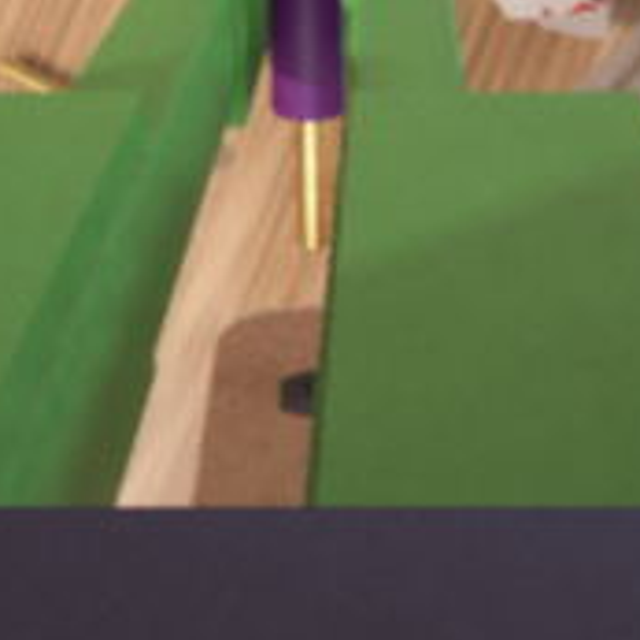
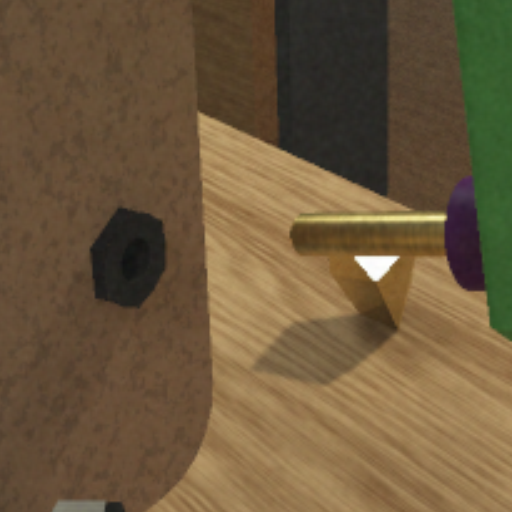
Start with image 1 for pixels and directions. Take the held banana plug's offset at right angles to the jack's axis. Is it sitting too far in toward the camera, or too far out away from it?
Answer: Too far in toward the camera

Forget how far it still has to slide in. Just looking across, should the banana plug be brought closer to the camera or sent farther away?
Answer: farther away

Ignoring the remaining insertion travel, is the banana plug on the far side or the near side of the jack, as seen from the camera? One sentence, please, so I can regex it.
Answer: It is on the near side.

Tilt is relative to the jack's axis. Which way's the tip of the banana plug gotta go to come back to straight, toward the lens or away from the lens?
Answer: Toward

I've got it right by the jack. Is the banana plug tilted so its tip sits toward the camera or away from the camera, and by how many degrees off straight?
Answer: Tip away from the camera, 12°
